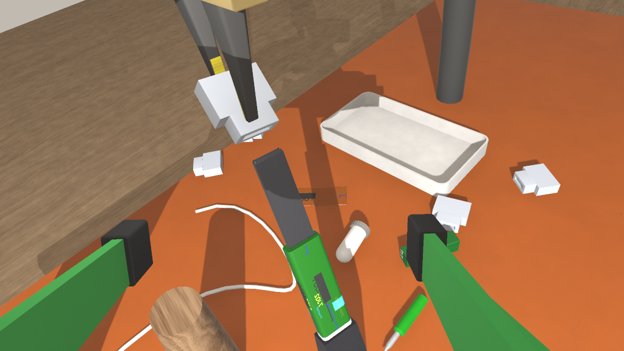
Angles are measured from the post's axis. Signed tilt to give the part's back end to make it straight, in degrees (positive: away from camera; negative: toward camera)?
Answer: -29°
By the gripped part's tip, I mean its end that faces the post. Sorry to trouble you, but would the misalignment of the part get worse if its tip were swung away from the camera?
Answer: No
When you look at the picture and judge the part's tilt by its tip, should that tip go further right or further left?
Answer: The tip should go further left.
